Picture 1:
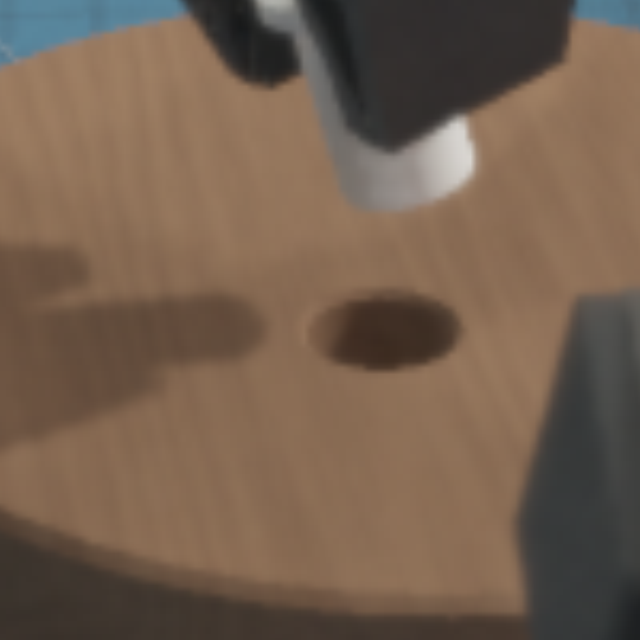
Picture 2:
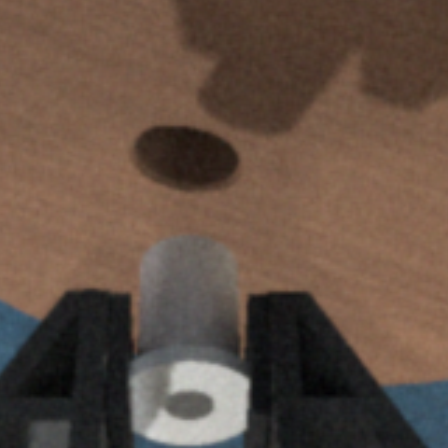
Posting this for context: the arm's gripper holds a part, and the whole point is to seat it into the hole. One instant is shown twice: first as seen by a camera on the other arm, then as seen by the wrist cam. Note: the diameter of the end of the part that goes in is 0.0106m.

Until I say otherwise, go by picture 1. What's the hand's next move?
Tilt the part's back end 16.1° right, pivoting on its tip. Move the part 1.7 mm left and 3.5 mm to the near side. Then guide it straight in.
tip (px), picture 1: (407, 175)
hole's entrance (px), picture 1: (380, 328)
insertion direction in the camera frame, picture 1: [-0.01, 0.84, 0.54]
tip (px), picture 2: (189, 268)
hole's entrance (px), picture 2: (186, 160)
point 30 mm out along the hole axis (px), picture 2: (143, 409)
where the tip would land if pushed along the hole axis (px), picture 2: (204, 179)
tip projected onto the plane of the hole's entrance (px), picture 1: (403, 306)
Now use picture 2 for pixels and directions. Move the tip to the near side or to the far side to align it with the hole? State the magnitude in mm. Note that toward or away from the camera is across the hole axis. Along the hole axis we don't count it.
near side, 3.2 mm
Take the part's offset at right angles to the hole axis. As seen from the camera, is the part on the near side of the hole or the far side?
far
